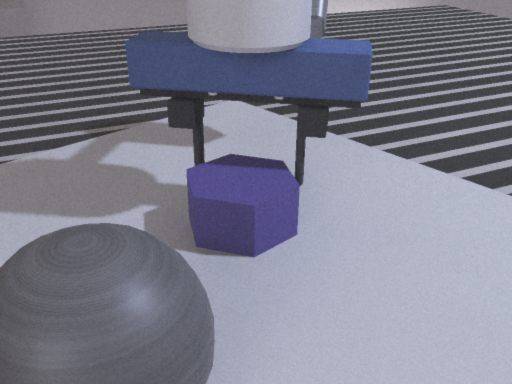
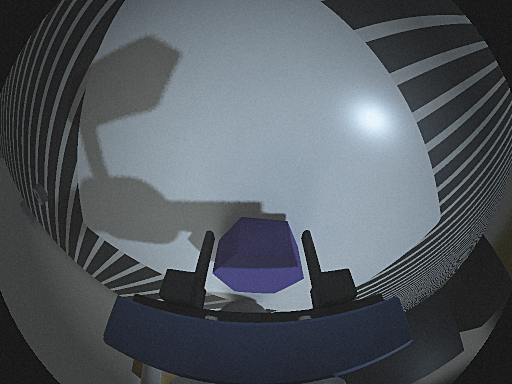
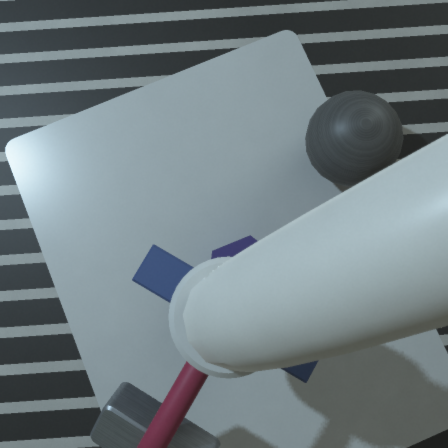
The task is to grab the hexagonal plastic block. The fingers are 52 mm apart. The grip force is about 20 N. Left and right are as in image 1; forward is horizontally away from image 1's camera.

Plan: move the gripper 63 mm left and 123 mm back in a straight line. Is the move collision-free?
No.
